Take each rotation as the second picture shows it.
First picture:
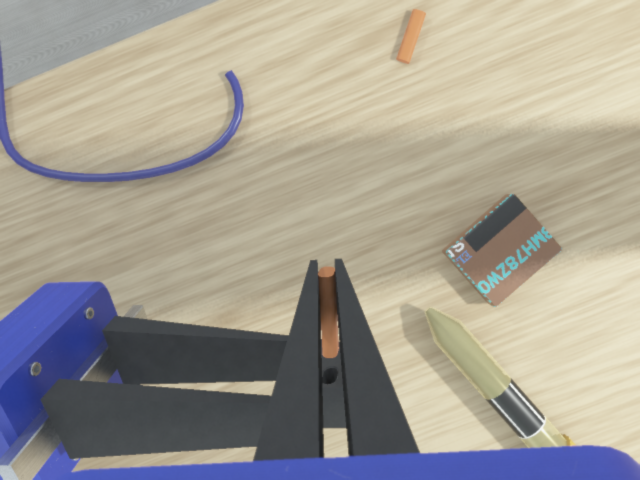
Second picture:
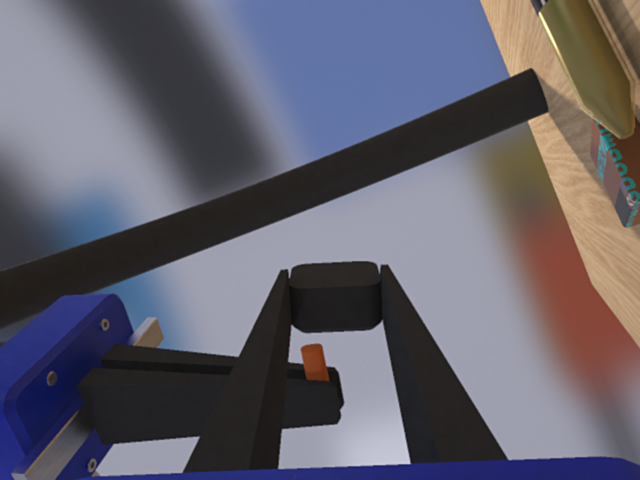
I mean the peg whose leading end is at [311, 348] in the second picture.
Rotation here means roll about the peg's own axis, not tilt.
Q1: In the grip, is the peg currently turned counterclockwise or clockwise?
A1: Counterclockwise

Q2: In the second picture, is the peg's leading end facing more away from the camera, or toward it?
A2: Toward
